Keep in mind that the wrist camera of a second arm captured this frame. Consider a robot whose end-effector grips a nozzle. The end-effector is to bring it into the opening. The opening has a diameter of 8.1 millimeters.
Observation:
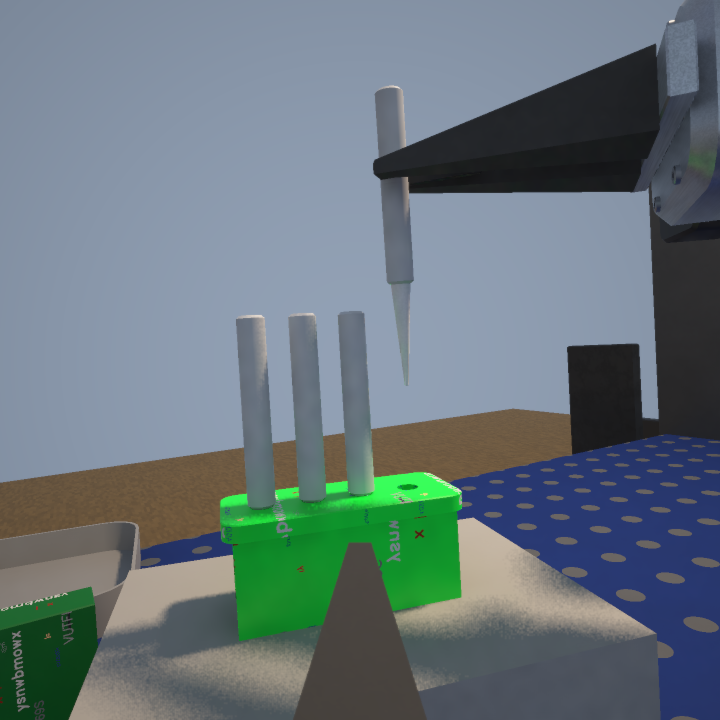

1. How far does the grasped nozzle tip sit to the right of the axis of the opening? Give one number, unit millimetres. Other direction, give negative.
2

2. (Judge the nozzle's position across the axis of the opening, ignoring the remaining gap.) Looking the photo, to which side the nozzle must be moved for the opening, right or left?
Left

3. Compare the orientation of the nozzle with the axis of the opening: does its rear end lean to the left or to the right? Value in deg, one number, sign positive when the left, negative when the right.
0

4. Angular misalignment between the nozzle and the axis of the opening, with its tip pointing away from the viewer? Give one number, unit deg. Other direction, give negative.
6
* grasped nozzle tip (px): x=406, y=385
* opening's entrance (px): x=407, y=487
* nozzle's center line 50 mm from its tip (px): x=398, y=248
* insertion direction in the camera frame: [0.06, 1.00, 0.02]
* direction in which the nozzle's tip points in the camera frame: [0.07, 0.99, 0.13]

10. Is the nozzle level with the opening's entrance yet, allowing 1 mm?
no
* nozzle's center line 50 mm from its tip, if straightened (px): x=399, y=250
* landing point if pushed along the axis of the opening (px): x=412, y=488
